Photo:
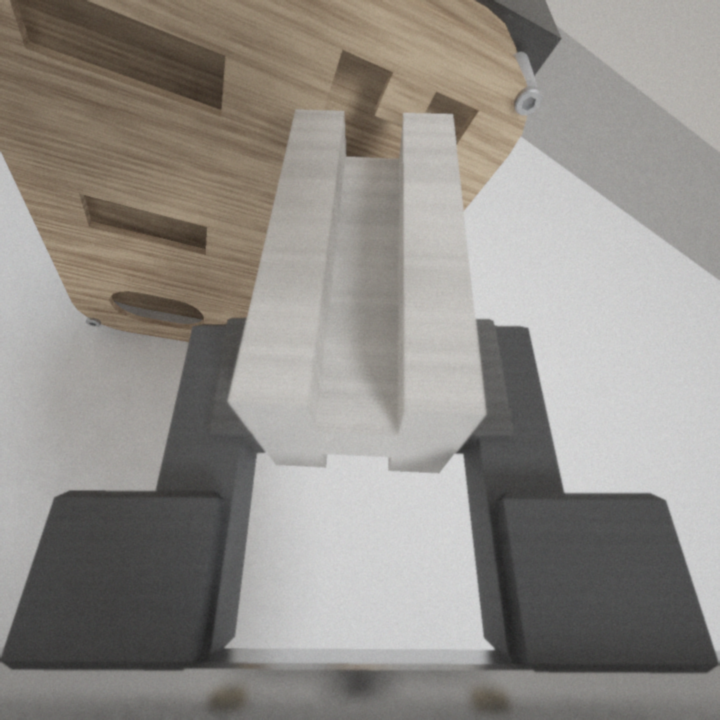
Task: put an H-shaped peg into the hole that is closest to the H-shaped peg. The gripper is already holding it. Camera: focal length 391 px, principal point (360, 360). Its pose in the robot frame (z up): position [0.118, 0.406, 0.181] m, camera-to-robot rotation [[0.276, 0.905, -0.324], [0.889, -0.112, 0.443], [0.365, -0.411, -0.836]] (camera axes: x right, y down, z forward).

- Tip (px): (371, 181)
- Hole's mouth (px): (383, 148)
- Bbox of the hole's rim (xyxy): [303, 56, 476, 211]
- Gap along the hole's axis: 1.18 cm
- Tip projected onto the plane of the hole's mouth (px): (371, 147)
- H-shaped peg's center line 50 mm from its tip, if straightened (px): (374, 381)
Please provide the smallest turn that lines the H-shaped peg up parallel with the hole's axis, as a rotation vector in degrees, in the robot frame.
[0, 1, 3]
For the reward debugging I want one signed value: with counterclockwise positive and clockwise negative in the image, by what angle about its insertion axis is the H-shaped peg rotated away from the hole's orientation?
21°
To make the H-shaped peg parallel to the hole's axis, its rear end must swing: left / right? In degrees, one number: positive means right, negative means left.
3
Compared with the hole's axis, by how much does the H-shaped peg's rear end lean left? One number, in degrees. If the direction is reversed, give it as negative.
3
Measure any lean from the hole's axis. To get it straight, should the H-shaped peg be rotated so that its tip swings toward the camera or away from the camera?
Toward the camera
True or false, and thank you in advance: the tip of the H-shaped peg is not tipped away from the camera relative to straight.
False
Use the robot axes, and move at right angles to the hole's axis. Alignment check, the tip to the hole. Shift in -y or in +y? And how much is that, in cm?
+y, 0.27 cm
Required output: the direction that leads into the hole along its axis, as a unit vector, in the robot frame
[-0.95, 0.30, 0.00]
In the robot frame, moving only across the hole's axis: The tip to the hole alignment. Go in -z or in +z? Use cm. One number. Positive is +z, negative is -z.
0.09
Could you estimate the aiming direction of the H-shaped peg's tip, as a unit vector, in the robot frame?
[-0.93, 0.36, -0.03]
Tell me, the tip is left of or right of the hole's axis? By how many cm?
Left, 0.29 cm
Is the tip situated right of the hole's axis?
No
